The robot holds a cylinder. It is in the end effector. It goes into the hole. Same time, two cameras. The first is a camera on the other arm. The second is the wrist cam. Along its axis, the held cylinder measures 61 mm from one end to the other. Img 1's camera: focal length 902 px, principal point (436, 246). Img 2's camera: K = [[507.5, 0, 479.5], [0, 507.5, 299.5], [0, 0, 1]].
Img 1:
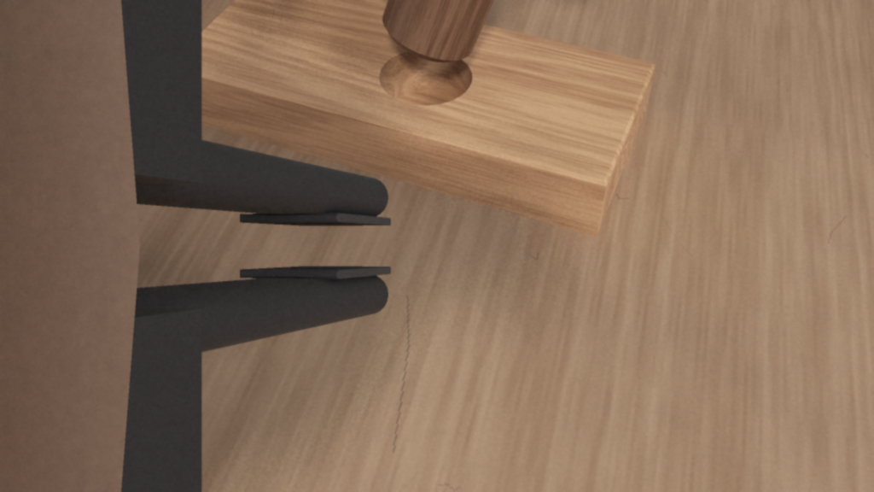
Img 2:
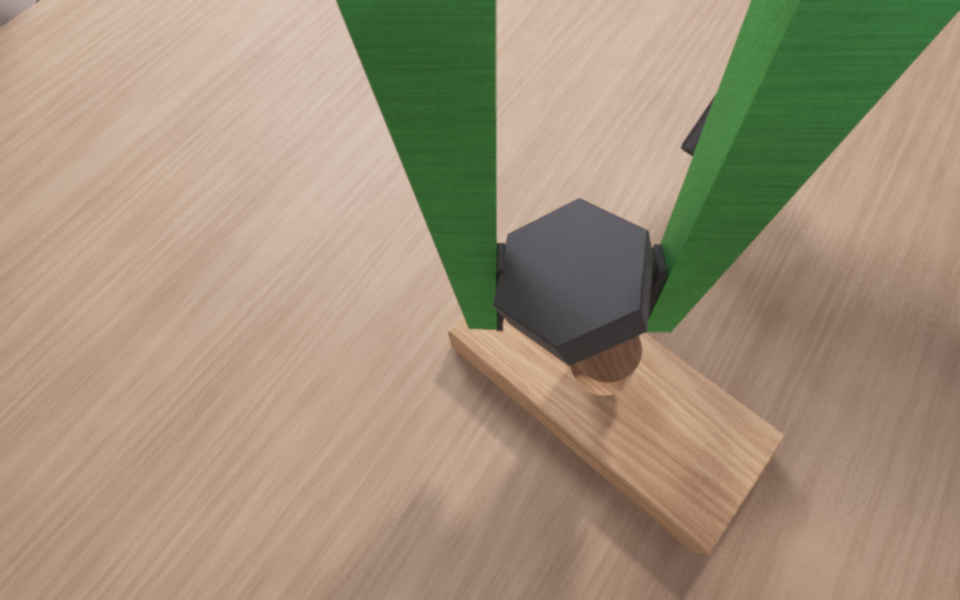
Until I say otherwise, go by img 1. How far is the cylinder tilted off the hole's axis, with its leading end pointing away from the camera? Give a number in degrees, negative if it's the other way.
-5
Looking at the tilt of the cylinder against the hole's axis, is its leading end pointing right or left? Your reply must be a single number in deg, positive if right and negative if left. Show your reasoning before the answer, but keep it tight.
Leading end at (425, 39)
10 mm back along its center line: (440, 1)
If it were straight, that would be at (425, 1)
The difference has a component of 14.7 px right
At about 4.5 px/mm, that's 14.7 / 4.5 = 3.3 mm
Its tail end leans asin(3.3 / 10) = 19° that way, so its leading end points left
Final answer: -19
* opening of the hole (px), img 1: (425, 76)
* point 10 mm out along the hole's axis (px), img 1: (425, 40)
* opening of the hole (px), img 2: (601, 364)
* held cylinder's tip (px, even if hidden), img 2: (608, 352)
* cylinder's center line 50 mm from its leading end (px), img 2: (578, 288)
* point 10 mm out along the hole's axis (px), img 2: (607, 355)
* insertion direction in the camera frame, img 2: [0.03, 0.41, 0.91]
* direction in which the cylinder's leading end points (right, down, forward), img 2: [0.37, 0.41, 0.84]
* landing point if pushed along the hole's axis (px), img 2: (602, 361)
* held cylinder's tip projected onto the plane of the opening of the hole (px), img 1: (425, 78)
